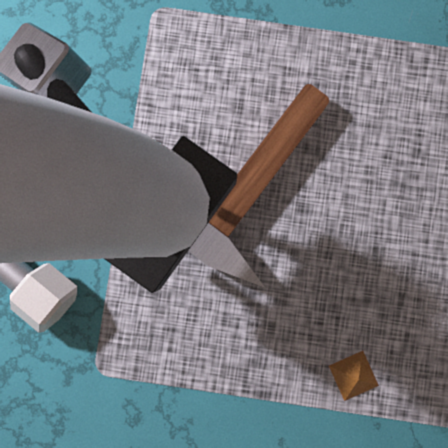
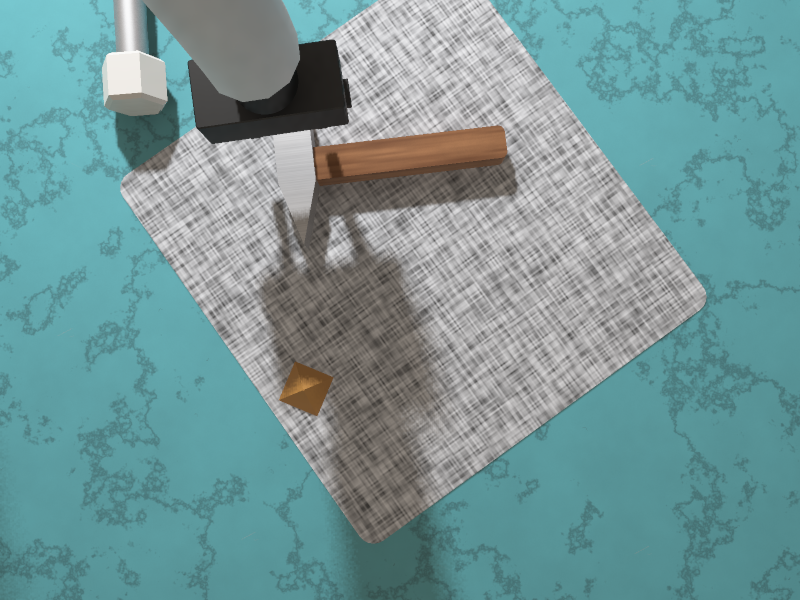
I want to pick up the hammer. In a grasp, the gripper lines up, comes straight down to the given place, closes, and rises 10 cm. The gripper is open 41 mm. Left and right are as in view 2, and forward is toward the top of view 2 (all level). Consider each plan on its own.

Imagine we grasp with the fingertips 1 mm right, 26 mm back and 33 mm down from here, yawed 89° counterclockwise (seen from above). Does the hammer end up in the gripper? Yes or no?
No

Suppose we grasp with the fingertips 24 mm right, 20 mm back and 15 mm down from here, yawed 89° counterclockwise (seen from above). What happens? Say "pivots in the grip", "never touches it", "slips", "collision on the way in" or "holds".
never touches it

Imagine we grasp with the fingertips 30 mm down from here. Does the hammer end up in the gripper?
Yes.

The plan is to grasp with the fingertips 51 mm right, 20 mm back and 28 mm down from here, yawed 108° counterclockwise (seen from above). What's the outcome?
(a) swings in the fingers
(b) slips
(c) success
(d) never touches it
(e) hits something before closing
a

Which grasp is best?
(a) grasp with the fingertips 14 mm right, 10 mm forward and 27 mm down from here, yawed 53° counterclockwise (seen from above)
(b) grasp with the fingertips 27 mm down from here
(b)
